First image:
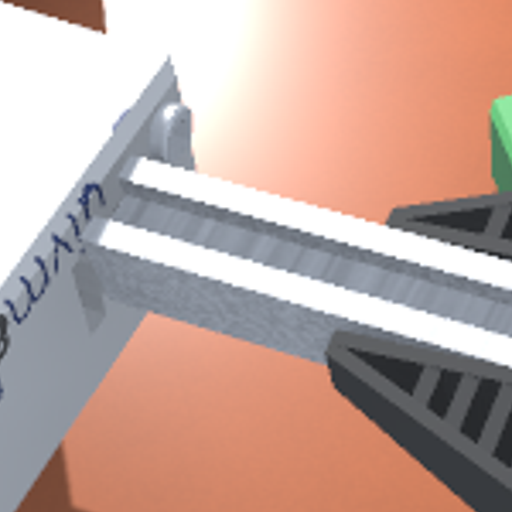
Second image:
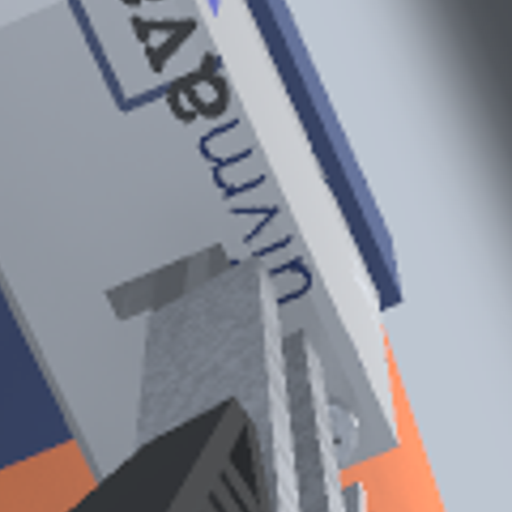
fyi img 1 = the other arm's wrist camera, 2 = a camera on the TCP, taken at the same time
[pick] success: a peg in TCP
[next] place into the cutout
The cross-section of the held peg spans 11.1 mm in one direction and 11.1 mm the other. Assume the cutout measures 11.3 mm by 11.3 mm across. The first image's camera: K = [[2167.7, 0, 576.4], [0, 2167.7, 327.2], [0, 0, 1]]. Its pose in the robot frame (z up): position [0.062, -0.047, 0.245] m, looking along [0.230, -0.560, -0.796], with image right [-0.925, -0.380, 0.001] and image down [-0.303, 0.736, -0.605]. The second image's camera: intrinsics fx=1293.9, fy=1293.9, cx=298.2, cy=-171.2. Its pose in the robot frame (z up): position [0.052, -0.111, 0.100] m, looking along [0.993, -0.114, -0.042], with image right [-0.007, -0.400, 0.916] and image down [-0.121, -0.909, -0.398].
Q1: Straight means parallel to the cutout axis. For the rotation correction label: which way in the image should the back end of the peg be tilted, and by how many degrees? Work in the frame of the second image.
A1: Left, 3°

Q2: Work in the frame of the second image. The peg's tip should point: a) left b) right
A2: b

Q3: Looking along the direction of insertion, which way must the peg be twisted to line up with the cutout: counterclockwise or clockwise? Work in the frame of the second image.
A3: clockwise

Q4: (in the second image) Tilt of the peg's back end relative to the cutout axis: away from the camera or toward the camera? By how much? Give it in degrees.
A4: toward, 2°

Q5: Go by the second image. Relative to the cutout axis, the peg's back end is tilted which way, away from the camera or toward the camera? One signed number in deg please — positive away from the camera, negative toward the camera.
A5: -2
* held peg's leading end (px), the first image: [120, 228]
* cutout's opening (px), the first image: [109, 264]
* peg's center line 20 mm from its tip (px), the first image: [290, 277]
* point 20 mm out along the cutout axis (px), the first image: [279, 322]
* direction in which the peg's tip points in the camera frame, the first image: [-0.92, -0.27, 0.29]
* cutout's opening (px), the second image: [188, 321]
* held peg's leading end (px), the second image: [234, 335]
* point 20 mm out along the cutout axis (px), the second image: [167, 456]
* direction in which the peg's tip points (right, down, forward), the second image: [-0.07, -0.09, 0.99]
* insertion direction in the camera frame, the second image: [-0.01, -0.12, 0.99]
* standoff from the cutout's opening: 1 mm
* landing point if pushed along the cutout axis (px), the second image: [234, 332]
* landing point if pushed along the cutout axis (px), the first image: [116, 226]

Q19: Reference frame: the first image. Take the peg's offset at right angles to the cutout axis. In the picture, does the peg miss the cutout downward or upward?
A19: It misses upward in the picture.

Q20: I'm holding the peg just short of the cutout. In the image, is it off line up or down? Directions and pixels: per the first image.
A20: up
